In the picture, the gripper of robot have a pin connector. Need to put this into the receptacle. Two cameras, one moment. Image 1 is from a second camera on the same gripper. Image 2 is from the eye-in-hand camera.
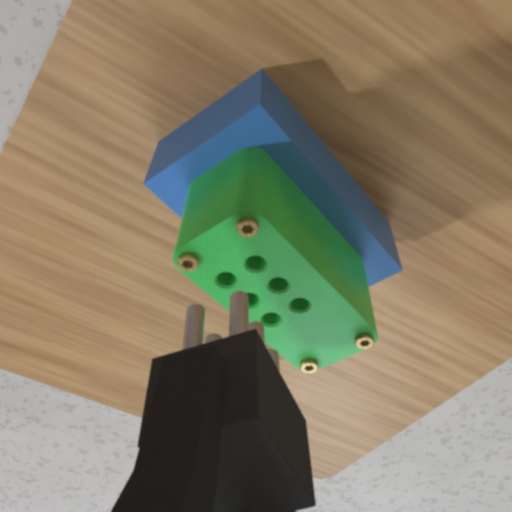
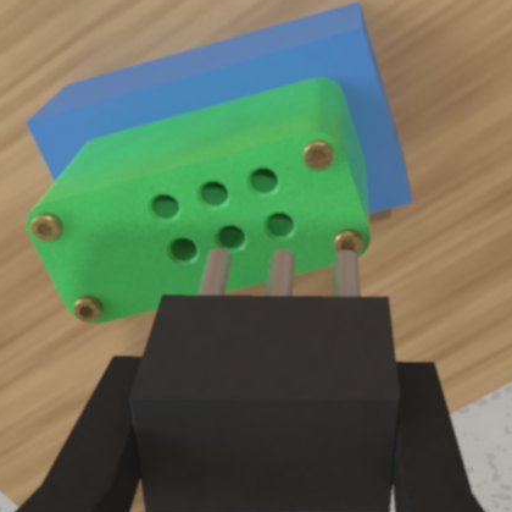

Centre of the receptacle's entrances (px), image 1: [263, 293]
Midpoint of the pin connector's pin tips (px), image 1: [234, 333]
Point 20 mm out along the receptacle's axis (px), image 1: [262, 344]
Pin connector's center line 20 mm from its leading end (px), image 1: [233, 400]
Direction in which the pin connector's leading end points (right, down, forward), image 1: [-0.06, -0.52, 0.85]
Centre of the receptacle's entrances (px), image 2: [222, 217]
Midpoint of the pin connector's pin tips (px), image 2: [283, 284]
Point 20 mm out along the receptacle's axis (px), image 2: [206, 268]
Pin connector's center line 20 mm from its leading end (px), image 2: [275, 364]
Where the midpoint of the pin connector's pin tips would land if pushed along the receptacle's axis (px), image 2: [292, 211]
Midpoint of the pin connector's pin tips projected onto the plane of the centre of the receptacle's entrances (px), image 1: [240, 260]

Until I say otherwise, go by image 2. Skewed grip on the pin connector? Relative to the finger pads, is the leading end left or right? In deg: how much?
1° left

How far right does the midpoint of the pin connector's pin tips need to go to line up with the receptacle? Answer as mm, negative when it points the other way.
-15.4

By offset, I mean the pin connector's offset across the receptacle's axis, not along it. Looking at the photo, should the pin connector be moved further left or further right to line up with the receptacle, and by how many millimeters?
Further left, 15.4 mm

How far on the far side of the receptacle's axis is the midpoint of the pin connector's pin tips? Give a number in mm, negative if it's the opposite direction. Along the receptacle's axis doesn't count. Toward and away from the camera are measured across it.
-5.2

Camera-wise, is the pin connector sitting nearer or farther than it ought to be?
nearer

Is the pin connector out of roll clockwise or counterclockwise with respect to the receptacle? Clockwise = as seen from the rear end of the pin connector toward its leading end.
Clockwise

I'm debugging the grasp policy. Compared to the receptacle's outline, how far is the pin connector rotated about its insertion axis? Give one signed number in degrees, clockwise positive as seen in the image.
18°

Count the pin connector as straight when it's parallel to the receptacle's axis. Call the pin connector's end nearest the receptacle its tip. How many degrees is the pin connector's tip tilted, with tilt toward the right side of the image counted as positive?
-2°

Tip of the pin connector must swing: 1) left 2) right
2

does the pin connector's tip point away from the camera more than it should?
no

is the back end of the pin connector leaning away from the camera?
yes

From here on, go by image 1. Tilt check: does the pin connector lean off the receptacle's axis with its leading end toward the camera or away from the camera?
Away

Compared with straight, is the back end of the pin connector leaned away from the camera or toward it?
Toward the camera
